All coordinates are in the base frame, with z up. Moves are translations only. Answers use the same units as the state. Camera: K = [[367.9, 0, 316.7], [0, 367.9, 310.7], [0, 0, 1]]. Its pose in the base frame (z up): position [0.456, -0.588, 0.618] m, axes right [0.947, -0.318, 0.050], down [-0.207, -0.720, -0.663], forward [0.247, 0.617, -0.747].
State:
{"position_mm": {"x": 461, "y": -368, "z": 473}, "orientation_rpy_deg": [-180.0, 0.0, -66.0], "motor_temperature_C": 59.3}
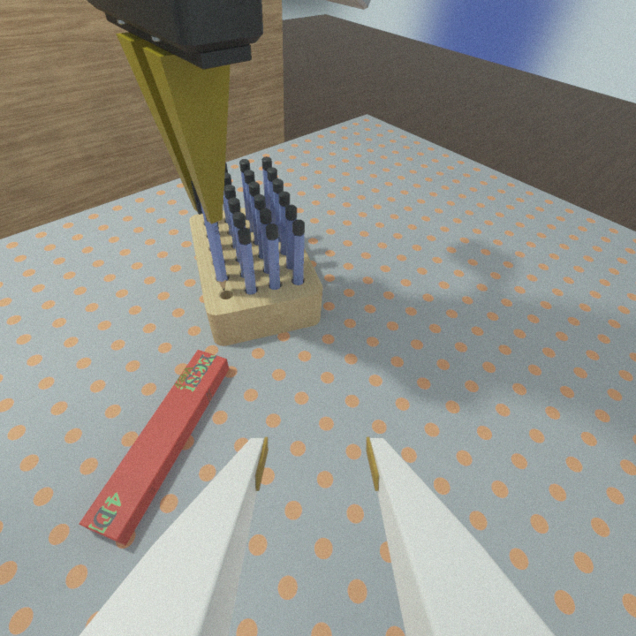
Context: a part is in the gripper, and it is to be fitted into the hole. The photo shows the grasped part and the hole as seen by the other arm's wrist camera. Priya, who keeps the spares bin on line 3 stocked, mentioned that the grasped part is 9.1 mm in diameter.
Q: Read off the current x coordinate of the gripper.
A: 461
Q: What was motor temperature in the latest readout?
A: 59.3 C
